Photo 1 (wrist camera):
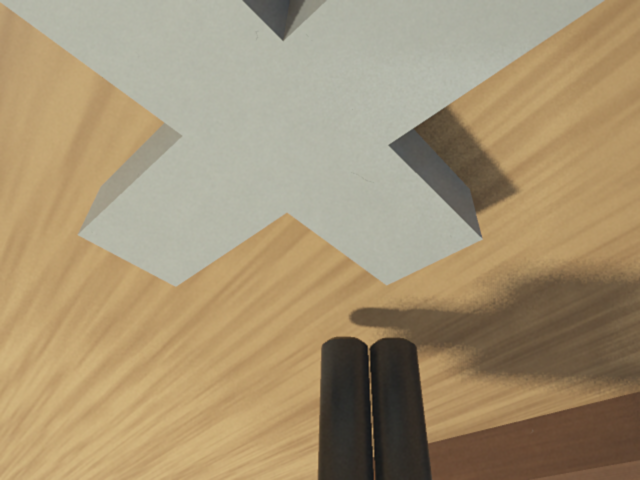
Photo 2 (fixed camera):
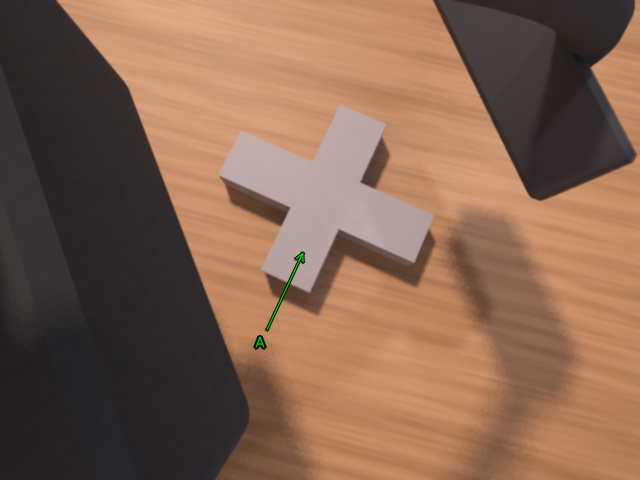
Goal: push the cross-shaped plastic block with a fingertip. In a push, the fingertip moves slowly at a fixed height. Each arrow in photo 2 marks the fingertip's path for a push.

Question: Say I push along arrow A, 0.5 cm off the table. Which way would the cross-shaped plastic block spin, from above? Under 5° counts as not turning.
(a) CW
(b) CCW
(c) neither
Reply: c
